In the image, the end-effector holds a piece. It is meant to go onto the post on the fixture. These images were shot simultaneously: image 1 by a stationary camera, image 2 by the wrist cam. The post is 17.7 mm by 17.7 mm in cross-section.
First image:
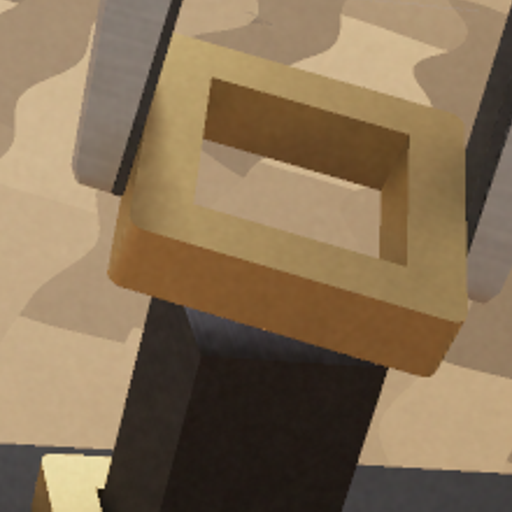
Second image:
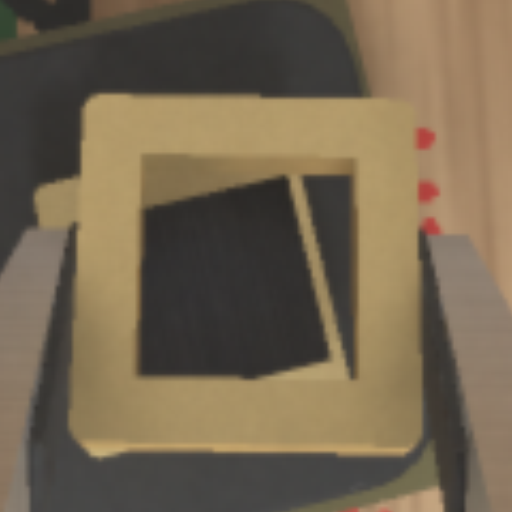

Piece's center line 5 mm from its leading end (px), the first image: (296, 186)
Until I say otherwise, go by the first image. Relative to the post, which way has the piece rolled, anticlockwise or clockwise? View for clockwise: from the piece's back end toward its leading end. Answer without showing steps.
Clockwise
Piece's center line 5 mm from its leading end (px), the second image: (247, 269)
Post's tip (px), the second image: (219, 288)
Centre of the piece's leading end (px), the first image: (278, 225)
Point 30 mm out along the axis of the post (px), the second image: (256, 285)
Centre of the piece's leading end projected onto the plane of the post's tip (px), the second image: (236, 279)
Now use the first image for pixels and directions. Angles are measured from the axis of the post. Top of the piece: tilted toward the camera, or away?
Toward
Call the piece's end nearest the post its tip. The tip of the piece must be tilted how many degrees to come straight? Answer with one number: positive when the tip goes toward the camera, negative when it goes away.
+7.9°
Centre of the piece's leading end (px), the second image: (246, 278)
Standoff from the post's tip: 9.2 mm
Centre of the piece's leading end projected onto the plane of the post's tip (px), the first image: (255, 306)
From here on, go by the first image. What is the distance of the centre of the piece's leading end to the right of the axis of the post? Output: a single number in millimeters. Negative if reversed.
-1.4
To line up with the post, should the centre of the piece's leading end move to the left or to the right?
Right
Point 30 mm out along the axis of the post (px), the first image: (351, 27)
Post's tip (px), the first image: (272, 305)
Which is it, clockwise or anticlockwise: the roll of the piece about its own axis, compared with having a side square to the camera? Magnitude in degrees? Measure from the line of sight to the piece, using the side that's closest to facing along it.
12.0° anticlockwise
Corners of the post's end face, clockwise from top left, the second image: (107, 216), (287, 174), (332, 360), (149, 406)
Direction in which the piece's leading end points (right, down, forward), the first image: [-0.17, 0.73, 0.66]
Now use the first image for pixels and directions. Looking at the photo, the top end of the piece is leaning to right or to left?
right
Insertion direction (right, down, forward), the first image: [-0.11, 0.84, 0.53]
